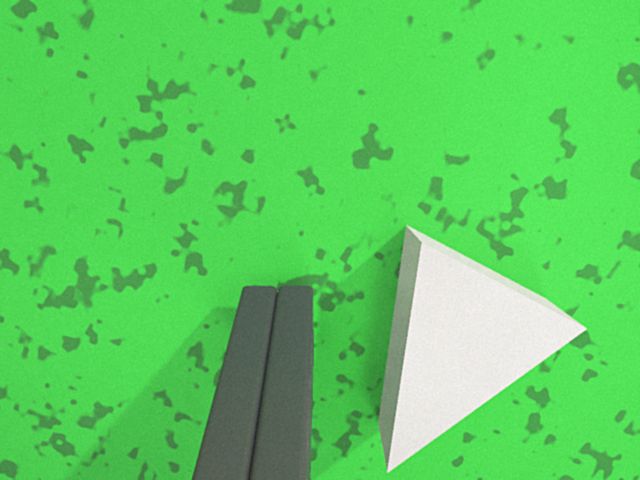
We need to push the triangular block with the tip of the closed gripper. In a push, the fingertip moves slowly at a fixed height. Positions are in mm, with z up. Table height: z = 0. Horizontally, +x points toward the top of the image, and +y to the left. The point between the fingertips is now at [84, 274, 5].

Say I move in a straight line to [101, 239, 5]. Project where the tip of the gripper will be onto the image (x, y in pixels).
[442, 248]

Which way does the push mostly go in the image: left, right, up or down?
right

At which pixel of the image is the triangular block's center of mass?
[452, 334]

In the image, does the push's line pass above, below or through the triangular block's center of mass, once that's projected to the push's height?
Above it

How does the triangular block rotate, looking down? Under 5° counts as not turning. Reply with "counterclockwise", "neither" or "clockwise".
clockwise
